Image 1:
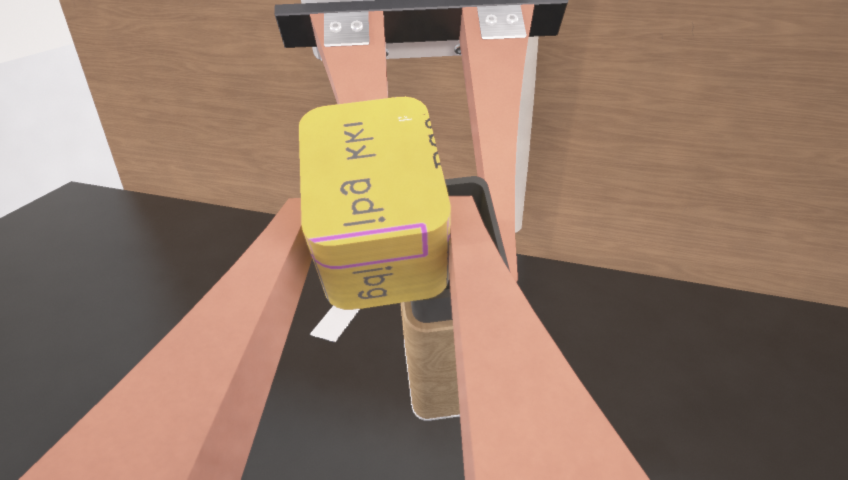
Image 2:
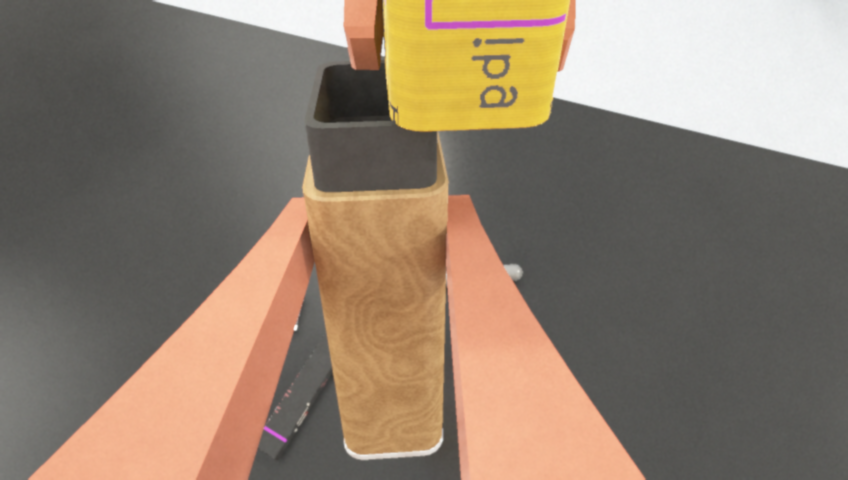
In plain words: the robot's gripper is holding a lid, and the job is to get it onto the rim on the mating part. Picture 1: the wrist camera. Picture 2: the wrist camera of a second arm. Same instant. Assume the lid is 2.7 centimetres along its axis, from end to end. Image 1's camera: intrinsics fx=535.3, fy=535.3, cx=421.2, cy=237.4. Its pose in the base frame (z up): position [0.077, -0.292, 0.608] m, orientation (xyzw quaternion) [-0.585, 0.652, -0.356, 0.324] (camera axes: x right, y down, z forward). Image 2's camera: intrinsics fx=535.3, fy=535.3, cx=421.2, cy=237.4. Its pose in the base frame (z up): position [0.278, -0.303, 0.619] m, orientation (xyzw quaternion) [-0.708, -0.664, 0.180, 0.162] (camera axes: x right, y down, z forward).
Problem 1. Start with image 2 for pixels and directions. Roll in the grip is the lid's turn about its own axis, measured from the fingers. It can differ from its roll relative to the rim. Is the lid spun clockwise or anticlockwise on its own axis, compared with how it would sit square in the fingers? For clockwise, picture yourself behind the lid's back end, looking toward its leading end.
Anticlockwise
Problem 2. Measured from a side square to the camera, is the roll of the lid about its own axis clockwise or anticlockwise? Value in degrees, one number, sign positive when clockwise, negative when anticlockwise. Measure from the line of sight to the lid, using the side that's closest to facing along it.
-10
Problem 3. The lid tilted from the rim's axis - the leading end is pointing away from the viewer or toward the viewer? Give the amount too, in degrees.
Away, 3°
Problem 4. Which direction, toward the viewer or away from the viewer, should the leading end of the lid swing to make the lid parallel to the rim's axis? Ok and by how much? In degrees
Toward, 3°
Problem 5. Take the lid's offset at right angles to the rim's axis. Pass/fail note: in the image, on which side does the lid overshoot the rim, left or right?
Right
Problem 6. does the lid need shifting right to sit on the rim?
no
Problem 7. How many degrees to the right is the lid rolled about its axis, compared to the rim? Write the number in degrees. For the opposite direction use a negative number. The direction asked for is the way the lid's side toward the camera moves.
+1
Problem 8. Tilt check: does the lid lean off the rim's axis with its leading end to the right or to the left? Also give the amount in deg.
Left, 1°
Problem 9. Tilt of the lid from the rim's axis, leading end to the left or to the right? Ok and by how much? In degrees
Left, 1°
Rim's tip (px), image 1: (451, 233)
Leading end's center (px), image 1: (380, 235)
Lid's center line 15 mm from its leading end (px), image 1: (375, 197)
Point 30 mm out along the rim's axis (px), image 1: (456, 157)
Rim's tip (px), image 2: (371, 89)
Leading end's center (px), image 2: (459, 81)
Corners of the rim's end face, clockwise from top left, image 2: (318, 62), (425, 58), (439, 123), (302, 129)
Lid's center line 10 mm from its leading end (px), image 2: (461, 34)
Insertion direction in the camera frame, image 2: [0.01, 0.80, 0.60]
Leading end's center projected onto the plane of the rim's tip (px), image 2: (459, 88)
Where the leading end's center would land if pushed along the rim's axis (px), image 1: (381, 238)
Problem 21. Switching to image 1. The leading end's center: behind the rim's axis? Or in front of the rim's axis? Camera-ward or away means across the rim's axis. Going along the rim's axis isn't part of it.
In front
